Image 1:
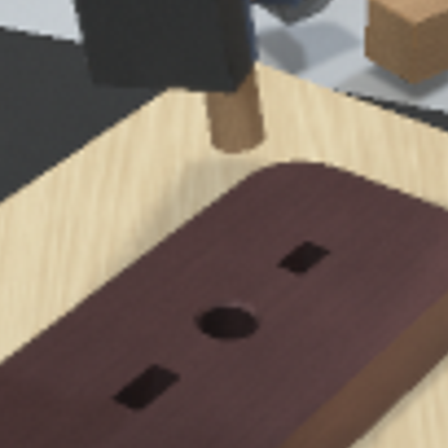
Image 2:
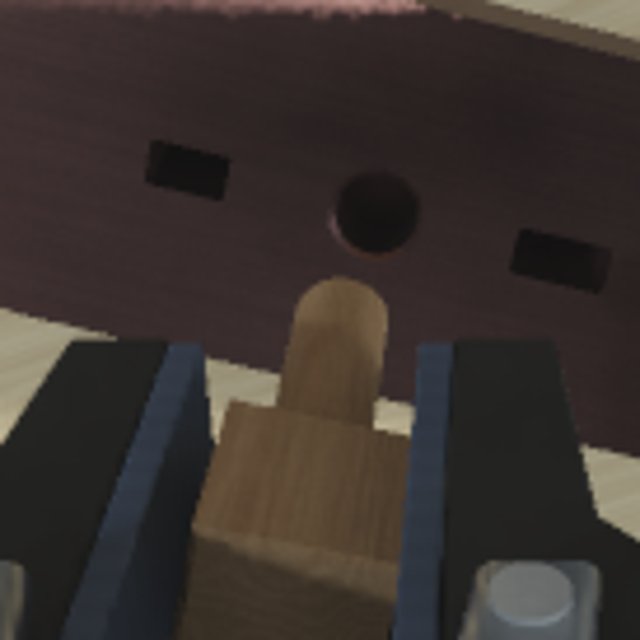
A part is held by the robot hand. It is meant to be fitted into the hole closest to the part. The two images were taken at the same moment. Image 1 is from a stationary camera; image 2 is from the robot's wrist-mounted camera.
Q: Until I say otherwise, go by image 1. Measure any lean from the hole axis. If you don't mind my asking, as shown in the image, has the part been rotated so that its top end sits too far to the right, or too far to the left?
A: Its top end sits 9.2° too far to the left.
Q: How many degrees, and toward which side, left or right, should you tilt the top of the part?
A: 9.2 degrees, right
